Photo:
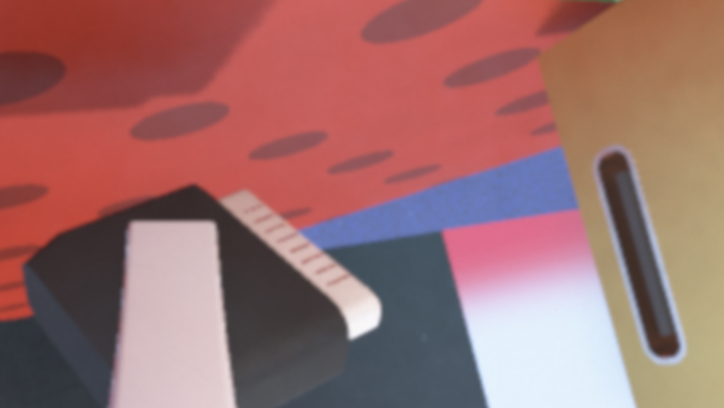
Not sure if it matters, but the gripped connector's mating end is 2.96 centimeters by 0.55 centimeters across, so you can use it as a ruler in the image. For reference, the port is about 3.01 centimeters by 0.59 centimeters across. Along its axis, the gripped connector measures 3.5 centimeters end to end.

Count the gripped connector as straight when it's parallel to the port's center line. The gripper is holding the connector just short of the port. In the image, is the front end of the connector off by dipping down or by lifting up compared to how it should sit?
up
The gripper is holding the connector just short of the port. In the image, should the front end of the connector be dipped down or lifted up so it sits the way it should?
down
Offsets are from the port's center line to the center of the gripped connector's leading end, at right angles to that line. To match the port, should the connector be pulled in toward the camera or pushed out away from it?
Pulled in
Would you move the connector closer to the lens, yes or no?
Yes
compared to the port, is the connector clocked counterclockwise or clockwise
counterclockwise
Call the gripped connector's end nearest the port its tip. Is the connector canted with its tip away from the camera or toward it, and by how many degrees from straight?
Tip away from the camera, 9°
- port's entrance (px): (638, 254)
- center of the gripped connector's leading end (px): (304, 253)
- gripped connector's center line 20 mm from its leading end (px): (180, 307)
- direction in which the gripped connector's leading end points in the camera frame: [0.84, -0.37, 0.40]
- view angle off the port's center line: 47°
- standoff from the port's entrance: 46.5 mm
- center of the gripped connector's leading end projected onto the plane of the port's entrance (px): (588, 194)
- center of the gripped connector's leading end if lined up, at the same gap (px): (341, 323)
